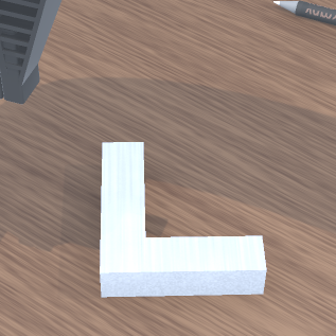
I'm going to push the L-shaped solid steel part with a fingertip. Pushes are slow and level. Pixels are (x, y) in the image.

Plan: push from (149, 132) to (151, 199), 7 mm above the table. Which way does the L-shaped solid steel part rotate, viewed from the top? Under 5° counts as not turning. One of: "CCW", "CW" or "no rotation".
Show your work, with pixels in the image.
In the image, it goes mostly down.
The center of mass is at (154, 234).
The push's line passes through the center of mass.
Pushing down, through the center of mass, slides it with almost no turn.
Answer: no rotation
